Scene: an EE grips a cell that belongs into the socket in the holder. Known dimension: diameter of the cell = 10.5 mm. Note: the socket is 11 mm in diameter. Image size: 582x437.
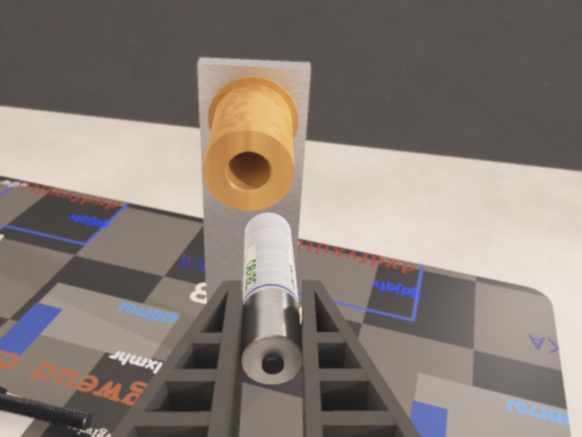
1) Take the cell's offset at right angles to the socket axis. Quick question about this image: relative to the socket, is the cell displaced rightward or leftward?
It's displaced rightward.

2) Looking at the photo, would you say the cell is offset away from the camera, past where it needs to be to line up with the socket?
Yes

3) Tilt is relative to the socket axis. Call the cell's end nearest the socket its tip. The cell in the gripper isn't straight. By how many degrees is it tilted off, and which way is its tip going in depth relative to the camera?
6°, tip away from the camera

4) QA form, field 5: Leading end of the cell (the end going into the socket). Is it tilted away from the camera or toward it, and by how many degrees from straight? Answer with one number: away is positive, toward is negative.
6°

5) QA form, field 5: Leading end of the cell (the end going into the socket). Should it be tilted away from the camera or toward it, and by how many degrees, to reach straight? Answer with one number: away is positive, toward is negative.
-6°

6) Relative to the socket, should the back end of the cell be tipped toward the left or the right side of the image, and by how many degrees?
Toward the left side, 2 degrees

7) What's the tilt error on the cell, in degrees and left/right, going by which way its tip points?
2° left

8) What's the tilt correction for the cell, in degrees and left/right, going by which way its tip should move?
2° right
